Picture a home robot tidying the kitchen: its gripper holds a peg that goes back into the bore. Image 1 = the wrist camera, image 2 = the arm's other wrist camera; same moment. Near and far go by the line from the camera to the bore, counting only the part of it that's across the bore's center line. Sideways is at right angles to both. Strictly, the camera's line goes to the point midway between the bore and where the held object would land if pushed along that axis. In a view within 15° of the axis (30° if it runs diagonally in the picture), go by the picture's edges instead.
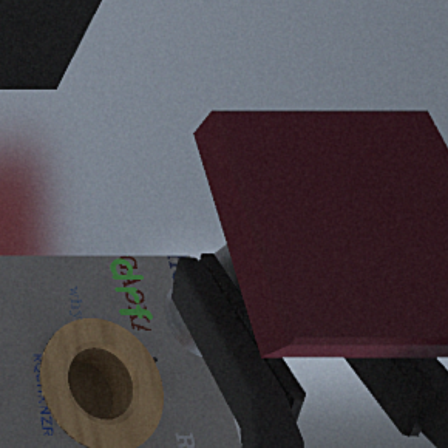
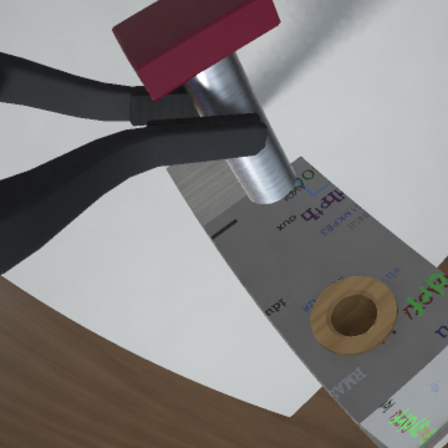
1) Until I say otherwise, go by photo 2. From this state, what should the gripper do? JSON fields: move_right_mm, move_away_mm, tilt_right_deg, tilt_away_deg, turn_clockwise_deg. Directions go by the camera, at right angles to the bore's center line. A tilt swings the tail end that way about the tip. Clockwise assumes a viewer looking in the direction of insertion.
{"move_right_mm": 0.0, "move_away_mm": 0.0, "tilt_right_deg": 0, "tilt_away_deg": 0, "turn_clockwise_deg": 0}
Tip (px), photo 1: (203, 317)
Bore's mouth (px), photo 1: (101, 381)
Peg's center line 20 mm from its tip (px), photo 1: (273, 273)
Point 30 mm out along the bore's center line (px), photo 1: (151, 350)
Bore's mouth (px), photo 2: (352, 313)
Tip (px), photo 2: (271, 183)
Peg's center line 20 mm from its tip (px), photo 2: (226, 102)
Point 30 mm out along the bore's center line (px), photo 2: (310, 249)
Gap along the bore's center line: 51.4 mm
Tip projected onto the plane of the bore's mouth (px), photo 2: (352, 313)
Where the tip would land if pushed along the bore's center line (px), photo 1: (101, 381)
